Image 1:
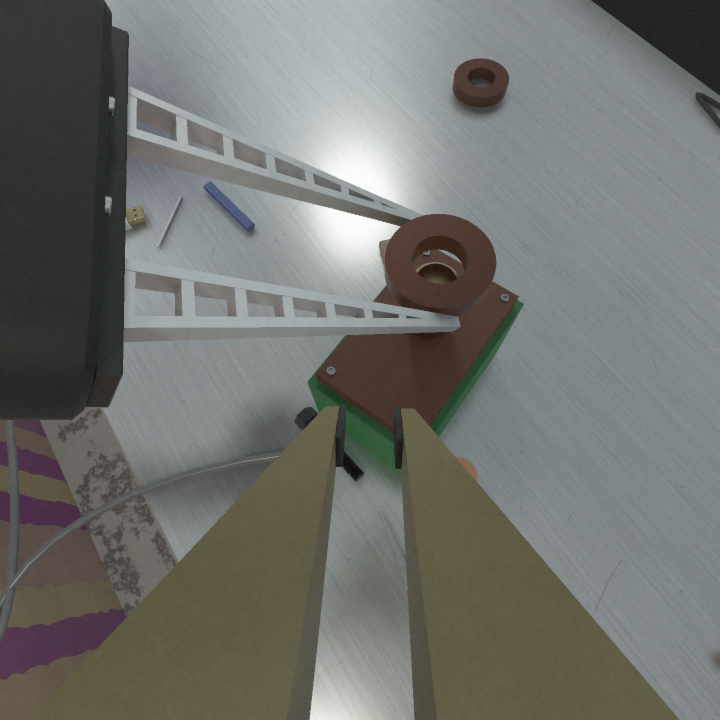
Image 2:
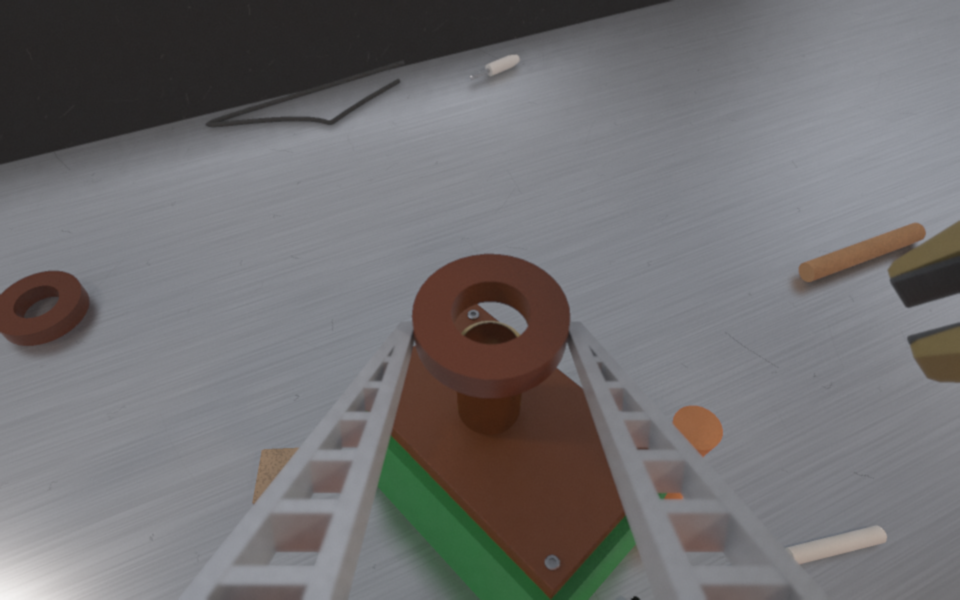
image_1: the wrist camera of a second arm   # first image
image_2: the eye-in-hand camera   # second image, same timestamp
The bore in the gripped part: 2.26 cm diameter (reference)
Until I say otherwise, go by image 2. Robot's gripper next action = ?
It's lined up and straight, so slide it straight on.
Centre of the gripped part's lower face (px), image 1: [437, 272]
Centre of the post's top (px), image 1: [436, 281]
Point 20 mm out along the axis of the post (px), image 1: [441, 254]
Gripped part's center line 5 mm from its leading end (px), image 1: [438, 265]
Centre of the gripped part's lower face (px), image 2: [490, 332]
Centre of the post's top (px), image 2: [490, 345]
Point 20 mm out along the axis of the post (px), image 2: [491, 304]
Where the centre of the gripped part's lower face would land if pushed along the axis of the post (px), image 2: [490, 346]
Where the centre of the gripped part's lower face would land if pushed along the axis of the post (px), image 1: [435, 281]
